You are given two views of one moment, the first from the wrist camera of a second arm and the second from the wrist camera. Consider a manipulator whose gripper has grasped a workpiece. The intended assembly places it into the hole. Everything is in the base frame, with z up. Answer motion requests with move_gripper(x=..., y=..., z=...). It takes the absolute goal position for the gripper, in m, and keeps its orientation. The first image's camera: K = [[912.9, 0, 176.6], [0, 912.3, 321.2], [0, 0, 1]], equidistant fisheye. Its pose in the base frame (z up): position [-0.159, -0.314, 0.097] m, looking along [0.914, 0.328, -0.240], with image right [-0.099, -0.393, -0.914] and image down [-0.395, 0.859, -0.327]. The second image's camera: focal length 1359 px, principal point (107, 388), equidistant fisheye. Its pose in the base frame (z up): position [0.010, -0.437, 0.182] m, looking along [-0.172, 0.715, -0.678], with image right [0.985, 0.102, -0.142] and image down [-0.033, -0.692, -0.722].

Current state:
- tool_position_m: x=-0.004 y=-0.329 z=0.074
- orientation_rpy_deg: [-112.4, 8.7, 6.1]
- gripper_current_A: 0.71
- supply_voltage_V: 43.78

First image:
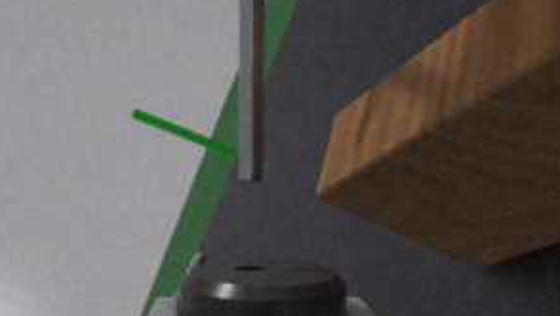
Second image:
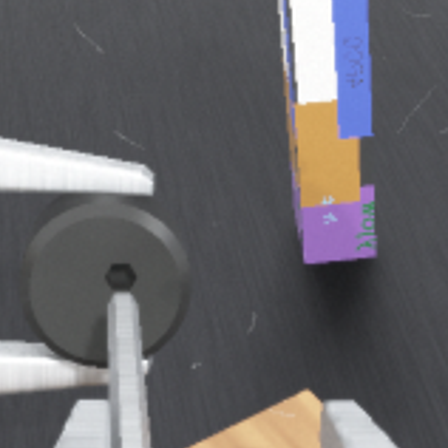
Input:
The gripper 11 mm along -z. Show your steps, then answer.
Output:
Now at x=-0.004 y=-0.329 z=0.074
Move by x=0.000 y=0.000 z=-0.011
x: -0.004 + 0.000 = -0.004
y: -0.329 + 0.000 = -0.329
z: 0.074 - 0.011 = 0.063
=> move_gripper(x=-0.004, y=-0.329, z=0.063)

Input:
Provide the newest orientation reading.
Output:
[-112.4, 8.7, 6.1]
